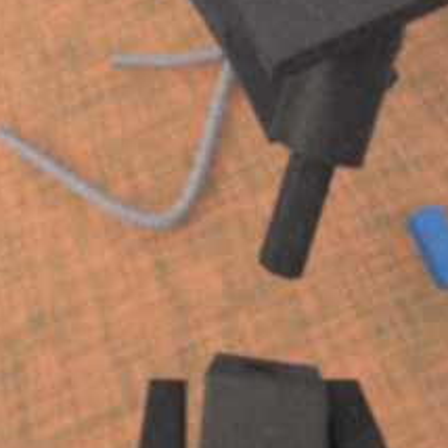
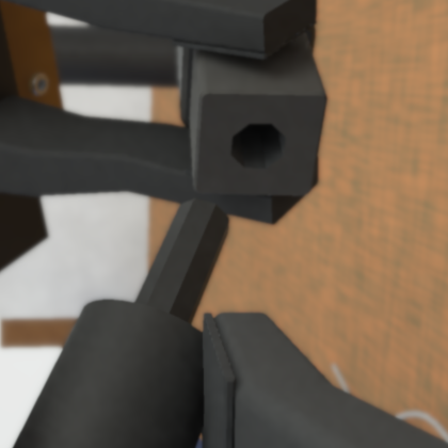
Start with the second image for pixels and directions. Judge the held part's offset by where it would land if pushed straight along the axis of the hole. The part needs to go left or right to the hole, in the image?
Right
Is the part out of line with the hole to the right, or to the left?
left
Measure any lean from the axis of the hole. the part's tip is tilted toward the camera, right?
yes
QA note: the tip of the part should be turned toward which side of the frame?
Left
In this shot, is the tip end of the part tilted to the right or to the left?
It's tilted to the right.
